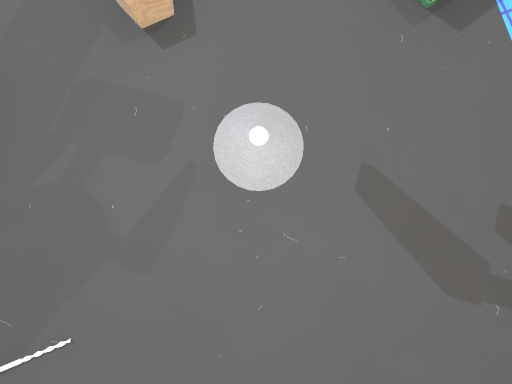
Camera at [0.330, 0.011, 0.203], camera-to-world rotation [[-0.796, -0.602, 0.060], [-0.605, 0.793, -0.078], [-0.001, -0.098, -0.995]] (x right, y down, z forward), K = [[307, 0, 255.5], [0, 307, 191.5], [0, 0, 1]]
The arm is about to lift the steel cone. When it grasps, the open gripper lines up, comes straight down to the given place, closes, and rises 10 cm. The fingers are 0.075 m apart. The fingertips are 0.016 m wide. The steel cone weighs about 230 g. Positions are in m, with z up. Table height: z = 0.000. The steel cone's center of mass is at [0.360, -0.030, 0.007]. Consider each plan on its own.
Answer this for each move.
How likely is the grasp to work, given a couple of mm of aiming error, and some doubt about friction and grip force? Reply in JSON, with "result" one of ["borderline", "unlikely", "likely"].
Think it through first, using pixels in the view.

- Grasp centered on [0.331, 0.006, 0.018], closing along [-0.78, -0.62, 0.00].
Open fingertips: [198, 215] and [323, 212]
Their height above the table: 0.018 m
Way in: clear.
Between the pads: nothing. They close 0.026 m to the side of it.
Answer: {"result": "unlikely"}

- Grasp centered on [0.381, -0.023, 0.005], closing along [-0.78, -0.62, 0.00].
Open fingertips: [169, 135] and [283, 132]
Their height above the table: 0.005 m
Way in: a finger hits the steel cone at [285, 138].
Answer: {"result": "unlikely"}
